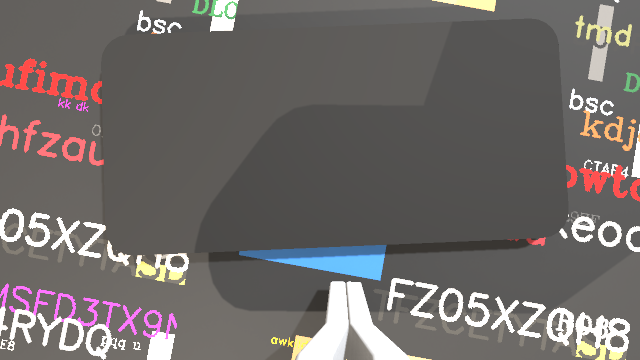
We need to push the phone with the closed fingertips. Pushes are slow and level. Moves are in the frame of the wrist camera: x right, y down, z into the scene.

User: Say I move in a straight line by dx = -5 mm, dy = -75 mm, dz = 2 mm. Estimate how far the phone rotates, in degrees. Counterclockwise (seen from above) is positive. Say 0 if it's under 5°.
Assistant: 0

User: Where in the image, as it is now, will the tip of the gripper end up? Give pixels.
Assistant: (330, 97)

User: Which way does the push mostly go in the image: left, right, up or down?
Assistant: up
